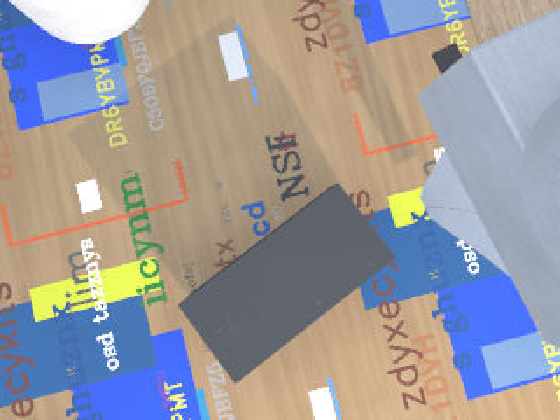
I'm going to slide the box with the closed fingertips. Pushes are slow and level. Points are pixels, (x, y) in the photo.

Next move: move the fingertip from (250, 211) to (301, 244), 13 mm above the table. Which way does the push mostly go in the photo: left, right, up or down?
right

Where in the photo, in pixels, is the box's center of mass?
(286, 276)

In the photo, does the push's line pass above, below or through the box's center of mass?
Above it

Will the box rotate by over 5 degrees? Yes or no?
Yes
